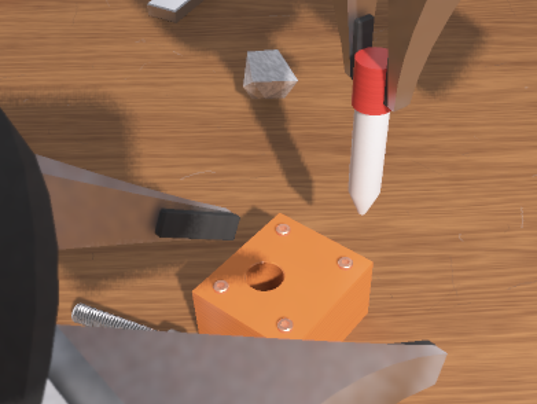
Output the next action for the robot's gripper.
Tilt the grasped sample tube's top 4° toward the viewer, pivoting on its tip. Shift the grasped sample tube 26 mm to the left and 15 mm toward the viewer. Then guide it straight in.
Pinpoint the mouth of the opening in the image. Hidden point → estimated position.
(264, 275)
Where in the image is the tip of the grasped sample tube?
(361, 212)
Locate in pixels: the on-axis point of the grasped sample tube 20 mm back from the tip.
(367, 151)
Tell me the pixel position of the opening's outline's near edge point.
(263, 290)
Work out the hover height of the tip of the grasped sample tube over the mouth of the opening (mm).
10 mm
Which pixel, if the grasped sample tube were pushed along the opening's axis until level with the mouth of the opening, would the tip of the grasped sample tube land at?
(359, 237)
